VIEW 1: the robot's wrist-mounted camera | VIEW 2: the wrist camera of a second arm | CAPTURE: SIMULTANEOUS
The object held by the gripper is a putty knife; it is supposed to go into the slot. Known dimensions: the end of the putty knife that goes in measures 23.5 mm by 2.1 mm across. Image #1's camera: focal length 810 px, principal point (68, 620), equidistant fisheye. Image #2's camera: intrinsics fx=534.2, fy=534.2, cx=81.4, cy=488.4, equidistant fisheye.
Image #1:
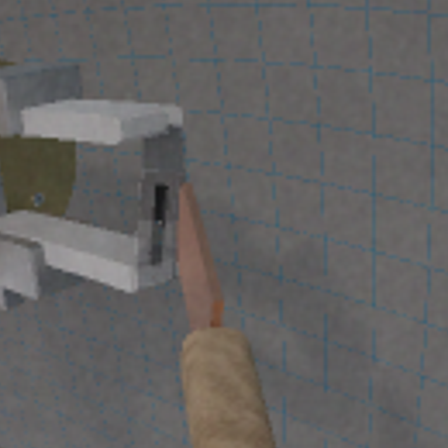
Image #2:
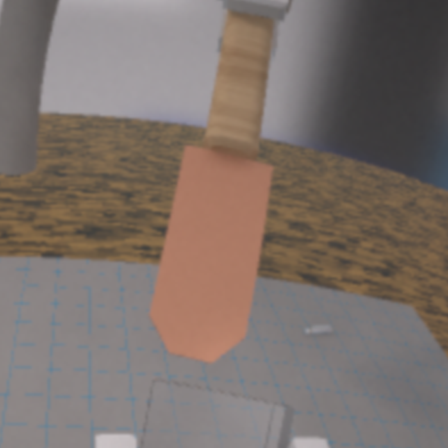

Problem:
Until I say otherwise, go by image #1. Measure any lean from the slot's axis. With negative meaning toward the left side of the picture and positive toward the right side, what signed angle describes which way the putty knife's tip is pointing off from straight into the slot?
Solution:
-5.5°

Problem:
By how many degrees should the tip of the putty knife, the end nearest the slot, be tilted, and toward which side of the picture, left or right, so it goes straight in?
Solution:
5.5° to the right

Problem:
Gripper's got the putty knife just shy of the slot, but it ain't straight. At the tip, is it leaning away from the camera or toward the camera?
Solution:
Toward

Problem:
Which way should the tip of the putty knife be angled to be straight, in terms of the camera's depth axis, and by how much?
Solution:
Away from the camera, 2.6°

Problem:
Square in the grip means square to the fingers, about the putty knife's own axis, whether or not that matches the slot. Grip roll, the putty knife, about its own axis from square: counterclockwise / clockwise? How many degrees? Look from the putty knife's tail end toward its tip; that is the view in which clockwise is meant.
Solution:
counterclockwise, 2.7°

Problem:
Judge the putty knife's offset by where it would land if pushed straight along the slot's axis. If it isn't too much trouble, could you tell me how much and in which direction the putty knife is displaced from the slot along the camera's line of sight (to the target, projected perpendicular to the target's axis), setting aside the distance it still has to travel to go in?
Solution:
8.1 mm toward the camera

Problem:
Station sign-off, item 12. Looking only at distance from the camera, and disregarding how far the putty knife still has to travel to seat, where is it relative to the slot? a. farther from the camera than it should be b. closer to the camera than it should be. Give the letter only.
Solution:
b

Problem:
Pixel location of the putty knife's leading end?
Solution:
(180, 210)

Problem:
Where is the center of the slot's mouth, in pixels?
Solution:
(158, 226)

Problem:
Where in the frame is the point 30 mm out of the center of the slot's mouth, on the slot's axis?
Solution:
(157, 285)

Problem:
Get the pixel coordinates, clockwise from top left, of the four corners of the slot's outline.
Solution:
(156, 184), (168, 185), (161, 267), (149, 266)

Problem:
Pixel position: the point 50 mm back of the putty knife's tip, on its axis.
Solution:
(208, 328)

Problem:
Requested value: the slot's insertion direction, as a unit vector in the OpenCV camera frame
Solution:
[0.09, -0.81, 0.57]

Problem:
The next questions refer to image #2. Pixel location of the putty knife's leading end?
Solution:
(190, 358)

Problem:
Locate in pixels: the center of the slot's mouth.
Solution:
(223, 392)

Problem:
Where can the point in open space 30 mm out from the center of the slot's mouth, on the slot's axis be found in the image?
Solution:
(243, 267)

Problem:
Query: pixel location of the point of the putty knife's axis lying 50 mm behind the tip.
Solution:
(225, 179)

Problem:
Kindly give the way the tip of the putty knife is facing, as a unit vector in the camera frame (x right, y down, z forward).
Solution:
[-0.22, 0.97, 0.08]

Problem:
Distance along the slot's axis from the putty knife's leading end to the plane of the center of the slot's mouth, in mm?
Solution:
6.8 mm

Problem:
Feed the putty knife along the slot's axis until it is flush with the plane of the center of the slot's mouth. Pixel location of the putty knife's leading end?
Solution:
(185, 386)

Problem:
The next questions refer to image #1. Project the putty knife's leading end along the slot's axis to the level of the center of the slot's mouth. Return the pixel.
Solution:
(180, 199)
